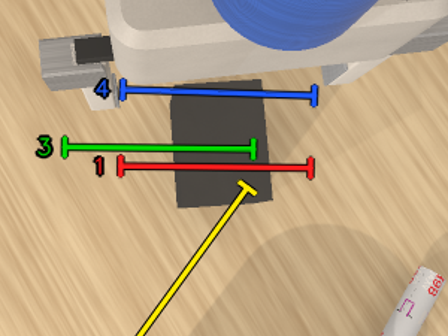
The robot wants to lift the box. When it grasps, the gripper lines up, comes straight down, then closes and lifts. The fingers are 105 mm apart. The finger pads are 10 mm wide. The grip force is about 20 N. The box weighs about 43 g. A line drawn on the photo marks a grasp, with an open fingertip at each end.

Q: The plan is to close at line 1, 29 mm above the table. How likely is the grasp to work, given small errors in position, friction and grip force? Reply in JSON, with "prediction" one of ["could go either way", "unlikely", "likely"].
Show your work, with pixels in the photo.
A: Open fingertips: (120, 166) and (310, 168)
Way in: clear.
The fingers overlap it by 32 mm from their tips.
Width at the pads: 45 mm
Once gripped, the pads press on it head-on.
Weight: about 43 g
Center of mass: (216, 148), 10 mm horizontally from the middle of where it's gripped
The pads can hold that.
Answer: {"prediction": "likely"}
